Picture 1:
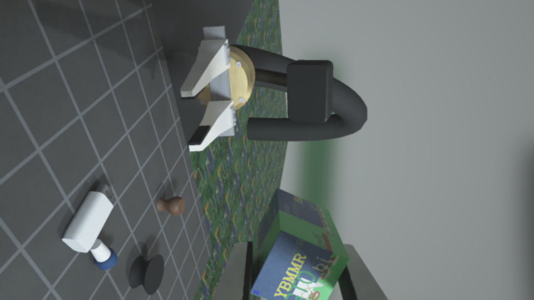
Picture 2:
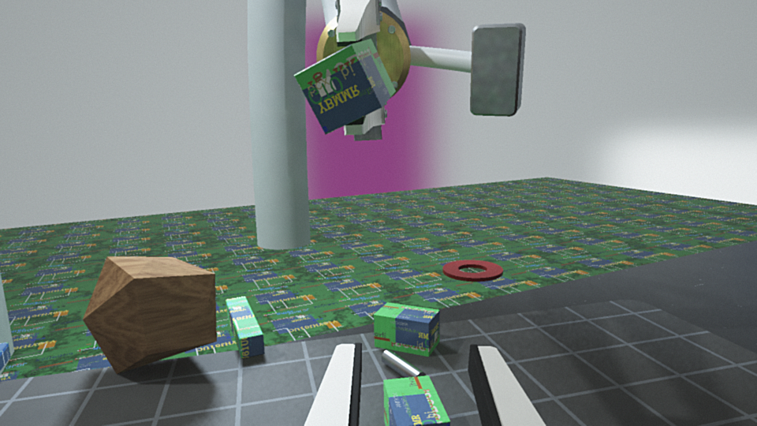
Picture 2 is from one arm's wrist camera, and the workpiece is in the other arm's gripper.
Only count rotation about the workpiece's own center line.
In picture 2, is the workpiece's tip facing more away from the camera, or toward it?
Toward

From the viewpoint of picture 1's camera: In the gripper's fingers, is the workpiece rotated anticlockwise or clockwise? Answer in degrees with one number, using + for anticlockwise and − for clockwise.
-24

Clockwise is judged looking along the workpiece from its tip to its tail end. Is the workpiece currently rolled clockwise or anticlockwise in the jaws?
Anticlockwise

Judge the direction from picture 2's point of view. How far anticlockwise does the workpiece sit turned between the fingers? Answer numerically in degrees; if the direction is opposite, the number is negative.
24
